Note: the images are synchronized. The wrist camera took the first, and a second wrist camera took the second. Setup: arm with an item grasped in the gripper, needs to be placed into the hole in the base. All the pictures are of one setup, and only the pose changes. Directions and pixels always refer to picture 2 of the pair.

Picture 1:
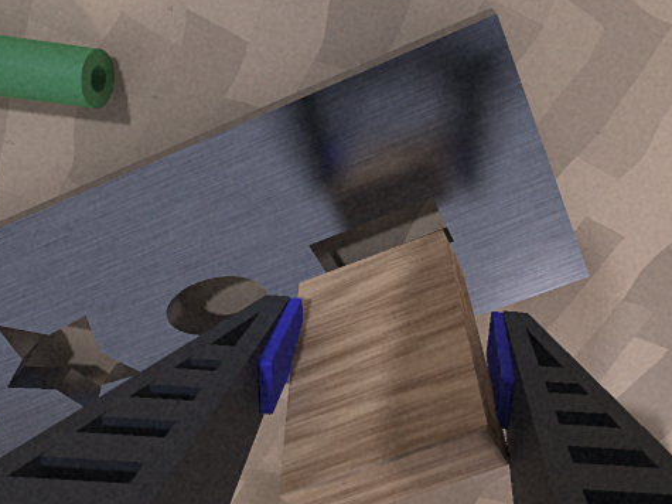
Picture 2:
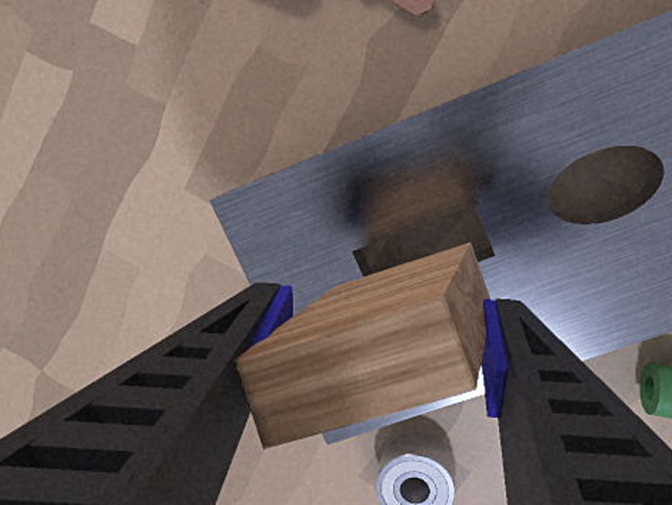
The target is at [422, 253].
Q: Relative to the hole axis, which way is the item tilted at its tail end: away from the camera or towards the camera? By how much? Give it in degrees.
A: 7° towards
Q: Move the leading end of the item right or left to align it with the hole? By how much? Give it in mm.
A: 0.4 mm right
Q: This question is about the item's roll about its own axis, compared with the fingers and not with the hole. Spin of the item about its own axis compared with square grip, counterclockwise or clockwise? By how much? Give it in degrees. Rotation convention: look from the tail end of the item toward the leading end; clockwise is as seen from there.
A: 24° counterclockwise
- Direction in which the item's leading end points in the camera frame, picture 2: [0.16, -0.01, 0.99]
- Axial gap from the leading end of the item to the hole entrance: 16.2 mm

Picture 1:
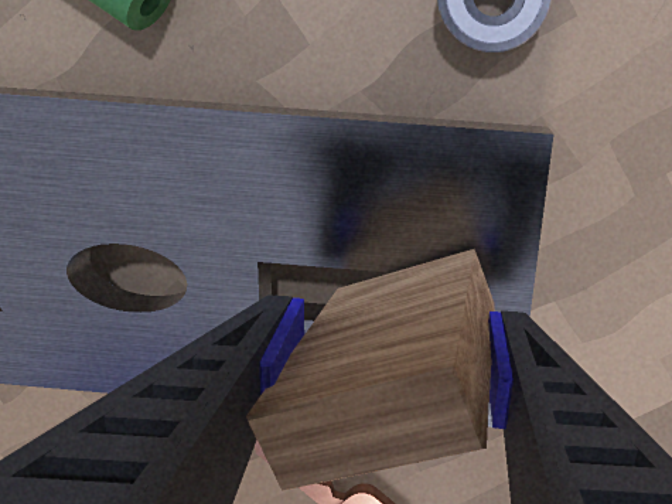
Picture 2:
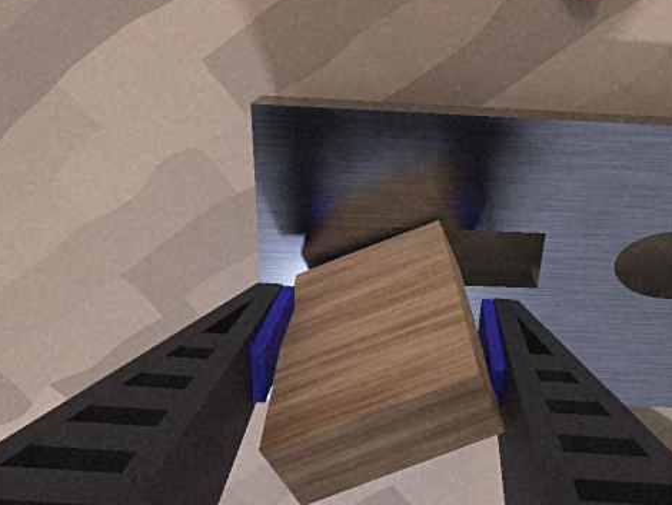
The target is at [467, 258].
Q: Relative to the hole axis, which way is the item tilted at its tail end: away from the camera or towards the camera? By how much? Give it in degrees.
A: 3° away
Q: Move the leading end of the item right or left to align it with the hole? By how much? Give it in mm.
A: 19.1 mm right
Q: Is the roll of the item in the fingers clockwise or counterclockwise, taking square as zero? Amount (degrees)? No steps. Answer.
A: 24° counterclockwise
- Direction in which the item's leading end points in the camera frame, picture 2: [-0.12, -0.38, 0.92]
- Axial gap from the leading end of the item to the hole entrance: 1.5 mm

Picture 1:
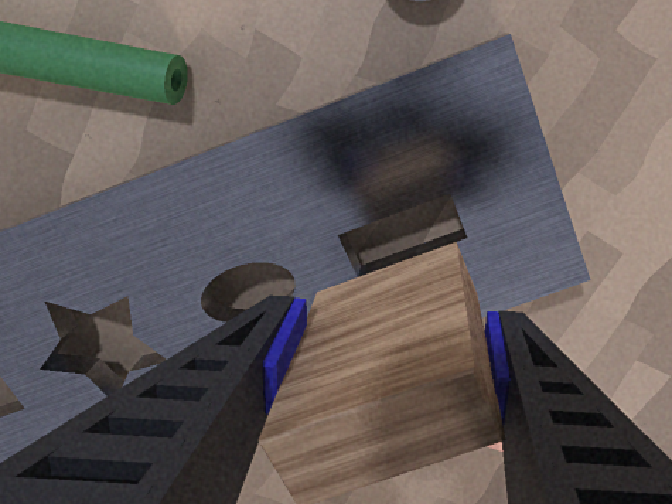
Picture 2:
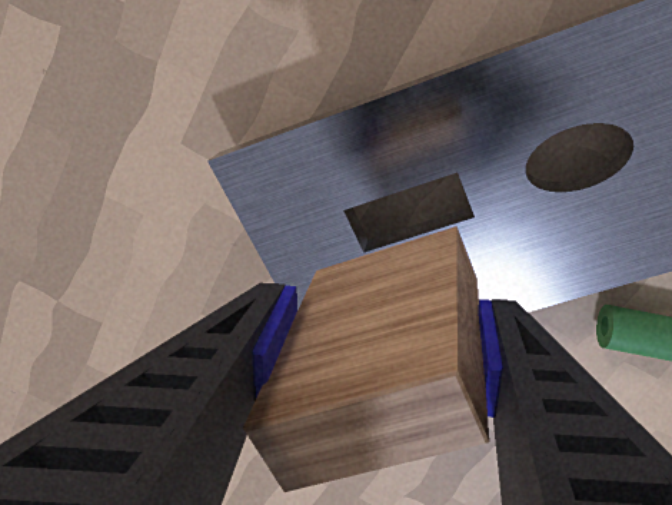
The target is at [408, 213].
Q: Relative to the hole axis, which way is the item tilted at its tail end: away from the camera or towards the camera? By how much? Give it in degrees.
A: 0°
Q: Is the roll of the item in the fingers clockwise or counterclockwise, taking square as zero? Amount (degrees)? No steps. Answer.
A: 25° counterclockwise
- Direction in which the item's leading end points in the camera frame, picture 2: [0.04, -0.34, 0.94]
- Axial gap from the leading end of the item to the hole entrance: 29.2 mm

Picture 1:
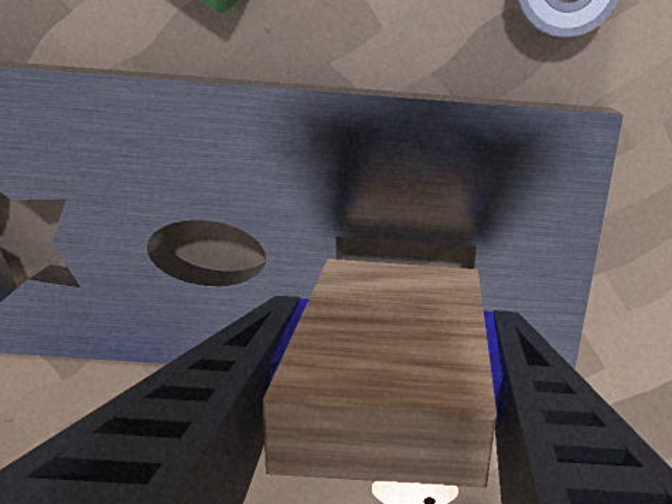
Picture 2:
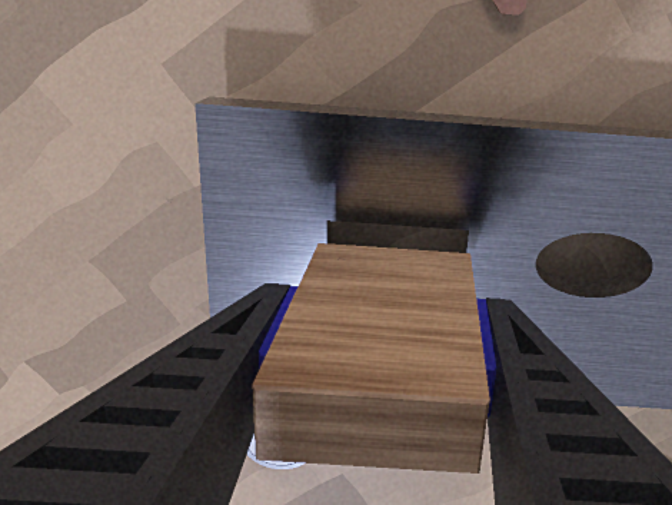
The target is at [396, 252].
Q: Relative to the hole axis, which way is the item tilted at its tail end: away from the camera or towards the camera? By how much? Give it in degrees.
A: 0°
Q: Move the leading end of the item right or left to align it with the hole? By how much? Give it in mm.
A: 0.0 mm
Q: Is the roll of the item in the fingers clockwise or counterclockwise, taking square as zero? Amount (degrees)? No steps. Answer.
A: 0°
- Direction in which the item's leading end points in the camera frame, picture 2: [0.00, -0.31, 0.95]
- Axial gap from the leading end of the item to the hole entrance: 9.9 mm
